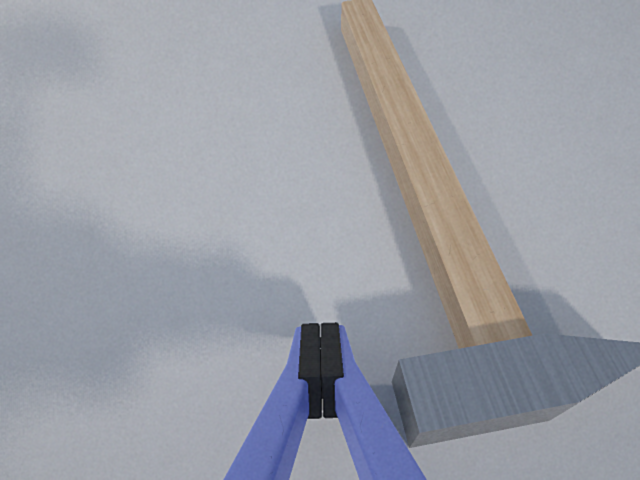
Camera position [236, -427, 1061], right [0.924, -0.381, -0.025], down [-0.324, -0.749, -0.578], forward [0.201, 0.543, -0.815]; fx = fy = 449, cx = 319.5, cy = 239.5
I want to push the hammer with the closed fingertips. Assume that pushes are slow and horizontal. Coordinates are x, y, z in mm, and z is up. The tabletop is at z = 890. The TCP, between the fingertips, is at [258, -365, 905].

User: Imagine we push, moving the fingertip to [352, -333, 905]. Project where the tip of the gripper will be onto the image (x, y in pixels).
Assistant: [486, 200]

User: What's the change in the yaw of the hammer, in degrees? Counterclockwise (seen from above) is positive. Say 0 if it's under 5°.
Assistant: -29

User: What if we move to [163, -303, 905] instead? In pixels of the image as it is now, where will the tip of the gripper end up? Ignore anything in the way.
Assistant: [42, 293]

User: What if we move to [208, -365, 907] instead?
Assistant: [185, 394]
